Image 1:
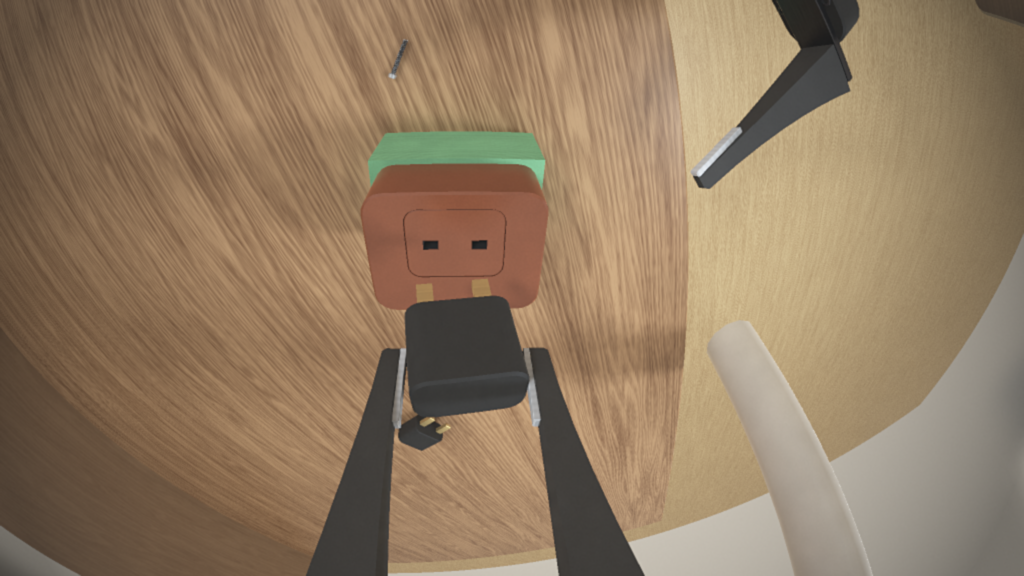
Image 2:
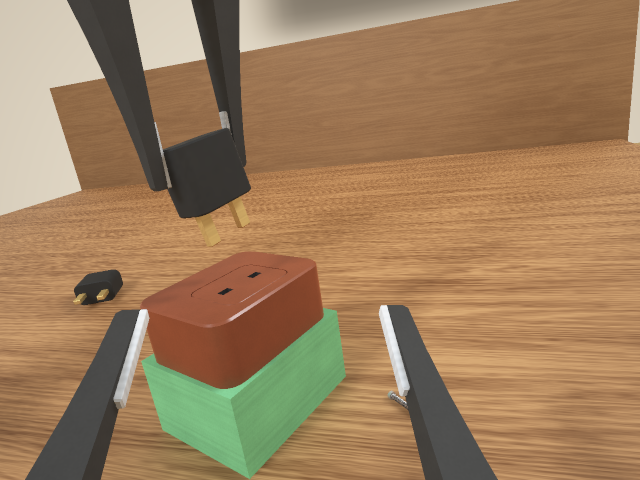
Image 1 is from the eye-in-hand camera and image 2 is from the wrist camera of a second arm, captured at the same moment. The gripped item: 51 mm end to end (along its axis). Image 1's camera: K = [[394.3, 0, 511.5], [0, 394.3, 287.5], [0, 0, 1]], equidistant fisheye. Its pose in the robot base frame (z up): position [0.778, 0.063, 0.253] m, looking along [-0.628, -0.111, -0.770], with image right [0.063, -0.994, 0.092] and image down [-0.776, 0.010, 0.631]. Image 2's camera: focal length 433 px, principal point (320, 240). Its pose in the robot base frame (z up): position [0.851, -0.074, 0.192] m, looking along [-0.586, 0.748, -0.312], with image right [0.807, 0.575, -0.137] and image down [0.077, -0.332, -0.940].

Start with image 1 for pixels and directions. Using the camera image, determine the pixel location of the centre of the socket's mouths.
(454, 244)

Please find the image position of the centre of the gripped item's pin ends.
(451, 284)

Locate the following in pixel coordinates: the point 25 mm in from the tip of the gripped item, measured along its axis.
(459, 333)

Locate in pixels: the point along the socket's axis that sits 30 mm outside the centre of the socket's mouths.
(453, 286)

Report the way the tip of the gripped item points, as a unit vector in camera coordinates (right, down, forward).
[-0.21, -0.71, 0.68]

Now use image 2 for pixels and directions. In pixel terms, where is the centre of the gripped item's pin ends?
(229, 234)

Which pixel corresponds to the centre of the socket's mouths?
(240, 282)

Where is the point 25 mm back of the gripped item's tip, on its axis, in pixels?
(211, 190)

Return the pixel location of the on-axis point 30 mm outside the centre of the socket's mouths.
(229, 230)

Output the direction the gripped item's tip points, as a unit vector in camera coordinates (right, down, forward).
[0.30, 0.89, 0.34]

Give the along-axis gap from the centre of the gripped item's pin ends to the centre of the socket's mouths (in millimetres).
27.3

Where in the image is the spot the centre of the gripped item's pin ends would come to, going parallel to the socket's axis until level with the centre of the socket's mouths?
(240, 282)

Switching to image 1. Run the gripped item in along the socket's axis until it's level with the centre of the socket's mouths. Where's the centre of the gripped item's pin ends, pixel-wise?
(453, 246)

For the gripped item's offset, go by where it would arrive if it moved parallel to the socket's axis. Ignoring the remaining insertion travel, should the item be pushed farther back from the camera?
No.

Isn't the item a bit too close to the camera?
No

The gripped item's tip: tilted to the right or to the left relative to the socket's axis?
Left

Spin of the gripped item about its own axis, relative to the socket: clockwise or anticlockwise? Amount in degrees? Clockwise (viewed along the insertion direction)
0.8° clockwise

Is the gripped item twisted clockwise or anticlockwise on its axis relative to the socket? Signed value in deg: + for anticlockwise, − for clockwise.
-0.8

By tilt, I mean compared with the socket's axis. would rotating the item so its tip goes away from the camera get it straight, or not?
yes
